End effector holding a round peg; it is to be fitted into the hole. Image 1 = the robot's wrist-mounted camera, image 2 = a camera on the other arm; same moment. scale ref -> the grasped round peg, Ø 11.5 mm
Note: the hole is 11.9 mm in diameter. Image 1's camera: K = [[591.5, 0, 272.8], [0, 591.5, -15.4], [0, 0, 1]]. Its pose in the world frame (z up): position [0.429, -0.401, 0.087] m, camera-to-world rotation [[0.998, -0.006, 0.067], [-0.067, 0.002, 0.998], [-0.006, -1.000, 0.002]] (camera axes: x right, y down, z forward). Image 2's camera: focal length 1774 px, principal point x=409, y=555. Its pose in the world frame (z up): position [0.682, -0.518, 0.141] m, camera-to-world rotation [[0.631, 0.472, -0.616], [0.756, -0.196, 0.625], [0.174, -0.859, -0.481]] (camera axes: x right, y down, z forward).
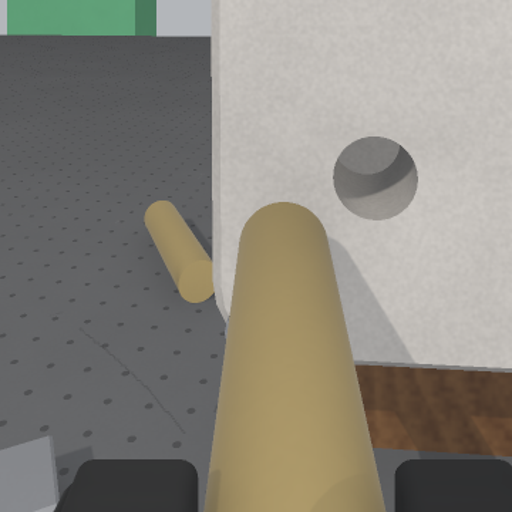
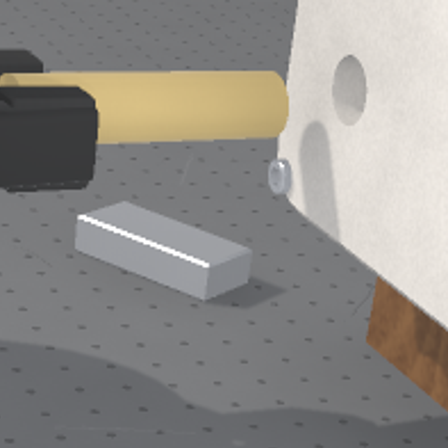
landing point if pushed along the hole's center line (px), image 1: x=287, y=221
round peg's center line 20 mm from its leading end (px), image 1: x=287, y=338
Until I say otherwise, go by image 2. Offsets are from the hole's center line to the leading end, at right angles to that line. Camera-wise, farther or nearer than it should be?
Farther
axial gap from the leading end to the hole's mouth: 8.0 mm
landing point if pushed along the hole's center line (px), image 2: x=310, y=104
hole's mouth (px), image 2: x=349, y=90
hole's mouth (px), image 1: x=375, y=178
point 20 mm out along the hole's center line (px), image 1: x=390, y=238
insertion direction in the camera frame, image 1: [0.09, 0.00, 1.00]
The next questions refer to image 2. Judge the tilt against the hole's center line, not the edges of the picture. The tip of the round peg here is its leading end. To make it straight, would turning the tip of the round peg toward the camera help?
Yes
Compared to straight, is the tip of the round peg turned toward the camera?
No
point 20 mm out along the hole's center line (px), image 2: x=245, y=88
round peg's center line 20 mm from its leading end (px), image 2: x=172, y=106
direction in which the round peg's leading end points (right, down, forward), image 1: [0.00, 0.00, 1.00]
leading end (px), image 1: x=283, y=246
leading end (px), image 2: x=271, y=104
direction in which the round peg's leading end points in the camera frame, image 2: [0.80, -0.17, 0.58]
